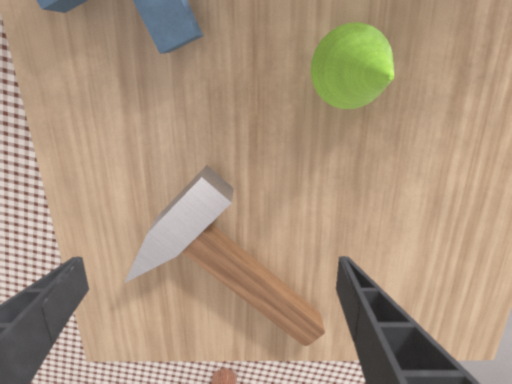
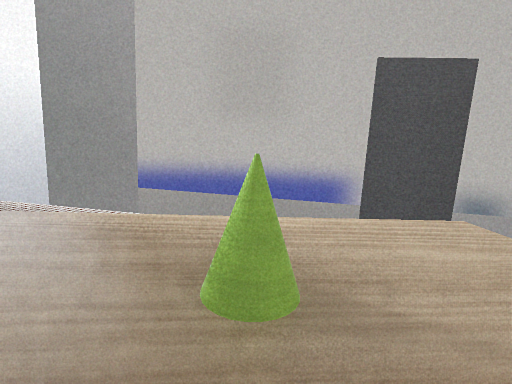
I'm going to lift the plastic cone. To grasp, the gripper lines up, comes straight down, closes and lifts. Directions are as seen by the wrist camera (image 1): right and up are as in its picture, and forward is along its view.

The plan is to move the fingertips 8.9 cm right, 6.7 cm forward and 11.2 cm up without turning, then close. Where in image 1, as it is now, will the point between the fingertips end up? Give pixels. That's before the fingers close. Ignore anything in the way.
(383, 48)

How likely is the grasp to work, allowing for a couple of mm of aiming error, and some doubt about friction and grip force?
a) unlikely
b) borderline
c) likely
a
